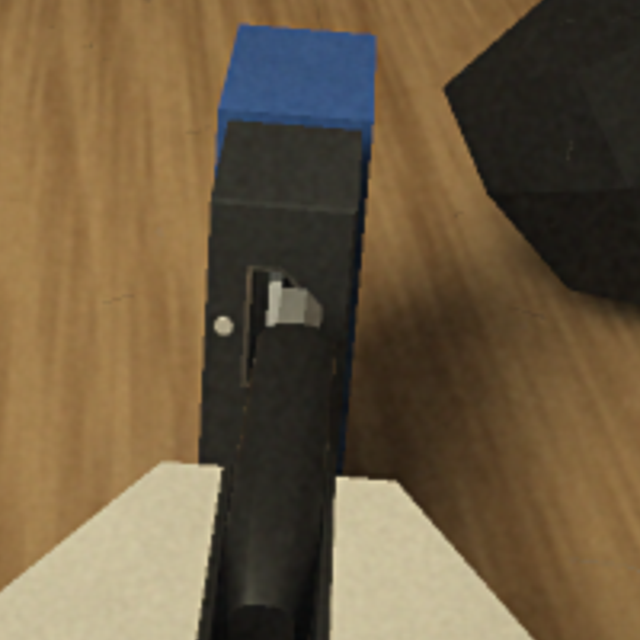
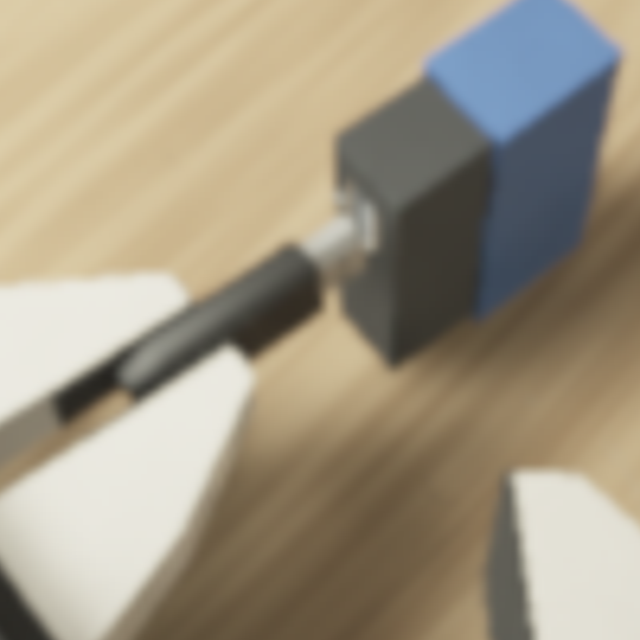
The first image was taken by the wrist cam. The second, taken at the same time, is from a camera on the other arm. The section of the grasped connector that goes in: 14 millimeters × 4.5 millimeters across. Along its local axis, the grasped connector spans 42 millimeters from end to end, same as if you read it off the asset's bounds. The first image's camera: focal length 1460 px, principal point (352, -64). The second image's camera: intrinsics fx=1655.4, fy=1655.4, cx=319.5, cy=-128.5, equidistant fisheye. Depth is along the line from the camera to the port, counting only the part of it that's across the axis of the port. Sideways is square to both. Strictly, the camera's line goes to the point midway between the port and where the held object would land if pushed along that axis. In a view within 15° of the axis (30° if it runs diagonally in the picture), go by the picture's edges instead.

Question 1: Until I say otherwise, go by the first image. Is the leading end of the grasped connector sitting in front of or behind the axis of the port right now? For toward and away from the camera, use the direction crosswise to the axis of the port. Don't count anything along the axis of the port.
In front
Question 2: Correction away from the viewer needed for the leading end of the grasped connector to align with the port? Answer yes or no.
Yes
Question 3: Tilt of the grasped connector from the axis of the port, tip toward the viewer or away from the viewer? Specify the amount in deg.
Toward, 2°
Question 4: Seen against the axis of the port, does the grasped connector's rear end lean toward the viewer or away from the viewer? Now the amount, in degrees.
Away, 2°
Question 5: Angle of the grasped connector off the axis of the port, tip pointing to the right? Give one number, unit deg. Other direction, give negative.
+1
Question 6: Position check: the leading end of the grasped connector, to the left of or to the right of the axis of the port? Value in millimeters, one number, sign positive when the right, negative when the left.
+3.0
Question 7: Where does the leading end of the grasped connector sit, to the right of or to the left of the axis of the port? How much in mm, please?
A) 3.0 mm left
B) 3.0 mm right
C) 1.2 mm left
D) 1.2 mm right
B
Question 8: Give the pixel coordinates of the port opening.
(272, 328)
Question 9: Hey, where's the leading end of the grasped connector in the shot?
(298, 341)
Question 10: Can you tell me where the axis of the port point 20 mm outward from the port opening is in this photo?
(257, 447)
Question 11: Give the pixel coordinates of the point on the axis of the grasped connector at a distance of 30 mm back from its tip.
(272, 549)
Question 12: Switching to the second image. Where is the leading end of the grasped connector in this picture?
(356, 243)
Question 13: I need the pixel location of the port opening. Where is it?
(362, 220)
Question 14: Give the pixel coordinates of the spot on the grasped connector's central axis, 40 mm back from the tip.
(143, 387)
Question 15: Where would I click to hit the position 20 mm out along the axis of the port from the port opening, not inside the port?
(259, 290)
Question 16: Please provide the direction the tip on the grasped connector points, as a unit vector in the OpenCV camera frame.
[0.80, -0.49, 0.35]
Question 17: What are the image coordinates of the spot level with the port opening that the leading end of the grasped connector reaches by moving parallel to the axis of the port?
(374, 230)
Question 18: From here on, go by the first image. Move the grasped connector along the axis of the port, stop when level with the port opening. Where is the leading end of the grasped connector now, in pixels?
(300, 322)
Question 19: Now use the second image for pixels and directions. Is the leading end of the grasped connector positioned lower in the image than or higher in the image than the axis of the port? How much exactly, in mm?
Lower, 2.4 mm
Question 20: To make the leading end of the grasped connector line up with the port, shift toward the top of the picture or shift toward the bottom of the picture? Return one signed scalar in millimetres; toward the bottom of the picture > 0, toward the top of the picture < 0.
-2.4
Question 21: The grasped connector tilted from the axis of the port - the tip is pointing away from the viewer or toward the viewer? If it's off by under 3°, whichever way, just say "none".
none
